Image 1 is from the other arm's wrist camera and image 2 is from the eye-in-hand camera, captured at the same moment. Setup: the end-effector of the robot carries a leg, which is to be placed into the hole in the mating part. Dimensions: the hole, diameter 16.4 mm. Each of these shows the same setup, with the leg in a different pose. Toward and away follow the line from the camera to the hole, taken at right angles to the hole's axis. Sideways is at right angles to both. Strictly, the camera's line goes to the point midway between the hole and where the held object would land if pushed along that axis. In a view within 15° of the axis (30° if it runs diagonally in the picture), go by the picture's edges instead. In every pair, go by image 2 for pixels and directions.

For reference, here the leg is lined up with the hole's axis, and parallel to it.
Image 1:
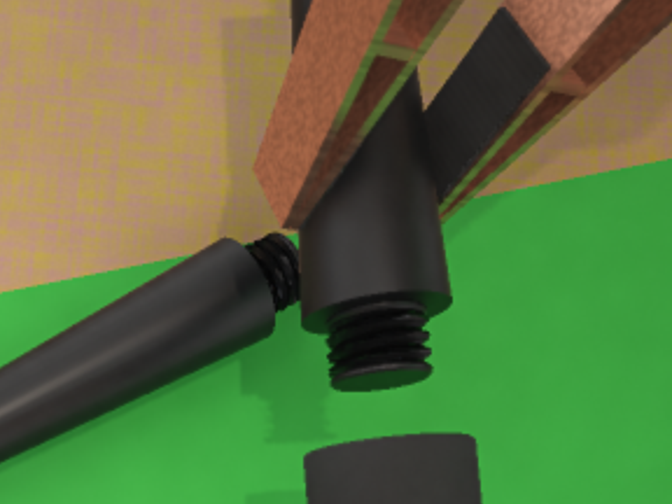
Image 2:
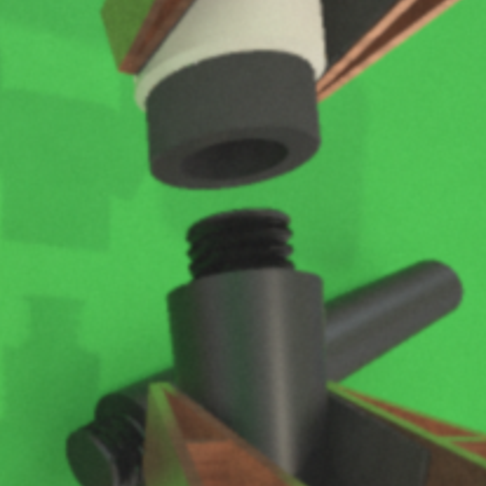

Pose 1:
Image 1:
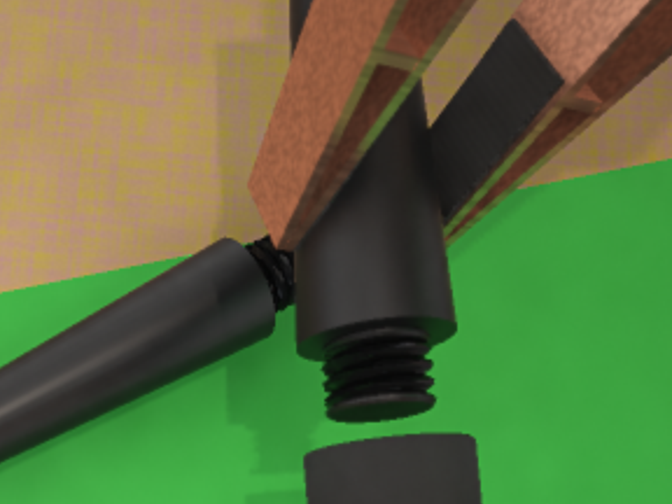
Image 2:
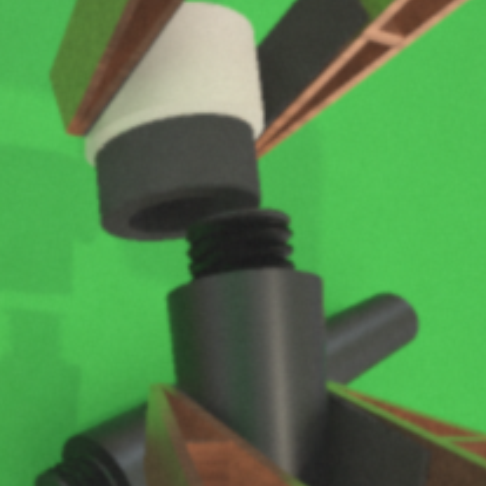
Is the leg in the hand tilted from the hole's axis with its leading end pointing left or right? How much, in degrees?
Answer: Right, 1.8°
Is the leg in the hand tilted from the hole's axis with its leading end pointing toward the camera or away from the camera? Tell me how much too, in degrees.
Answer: Toward, 0.3°
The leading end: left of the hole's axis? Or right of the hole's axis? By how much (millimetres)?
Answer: Right, 8.6 mm
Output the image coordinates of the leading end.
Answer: [237, 224]
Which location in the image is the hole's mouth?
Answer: [179, 216]
